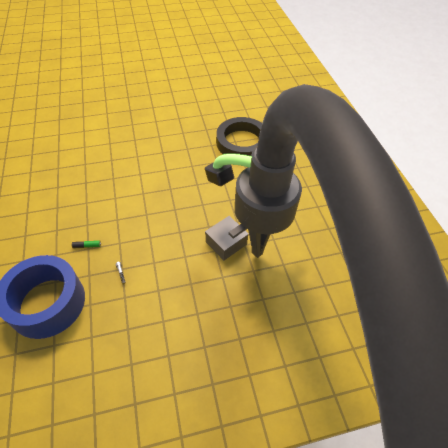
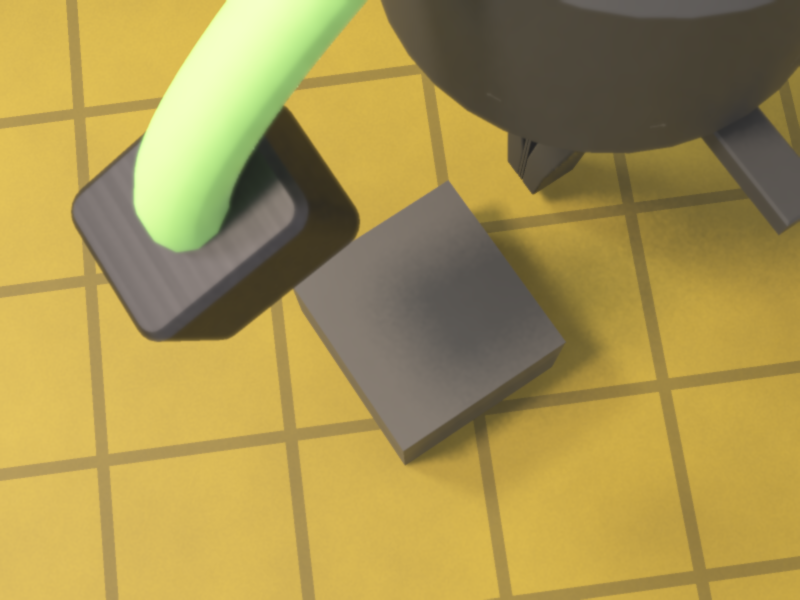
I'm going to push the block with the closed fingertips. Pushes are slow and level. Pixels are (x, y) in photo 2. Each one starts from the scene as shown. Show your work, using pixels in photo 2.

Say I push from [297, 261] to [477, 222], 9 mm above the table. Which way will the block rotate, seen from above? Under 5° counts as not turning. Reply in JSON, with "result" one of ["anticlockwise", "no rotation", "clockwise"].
Center of mass: [426, 325]
Looking along the push, its line passes 26 mm left of the center of mass.
Pushing on the left turns it clockwise.
Answer: {"result": "clockwise"}

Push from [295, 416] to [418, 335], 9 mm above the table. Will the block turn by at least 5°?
Center of mass: [426, 325]
The line of the push goes through the center of mass.
That leaves almost no lever to turn it.
Answer: No.

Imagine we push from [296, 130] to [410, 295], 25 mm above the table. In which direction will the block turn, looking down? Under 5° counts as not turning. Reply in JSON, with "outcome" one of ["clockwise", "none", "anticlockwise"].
Center of mass: [426, 325]
The line of the push goes through the center of mass.
That leaves almost no lever to turn it.
Answer: {"outcome": "none"}

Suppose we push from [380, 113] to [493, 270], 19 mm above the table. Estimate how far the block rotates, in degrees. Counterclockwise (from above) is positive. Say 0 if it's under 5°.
Center of mass: [426, 325]
Looking along the push, its line passes 22 mm left of the center of mass.
Pushing on the left turns it clockwise.
Answer: -35

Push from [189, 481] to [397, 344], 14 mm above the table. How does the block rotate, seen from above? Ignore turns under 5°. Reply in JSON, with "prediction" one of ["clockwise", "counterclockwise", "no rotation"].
Center of mass: [426, 325]
The line of the push goes through the center of mass.
That leaves almost no lever to turn it.
Answer: {"prediction": "no rotation"}
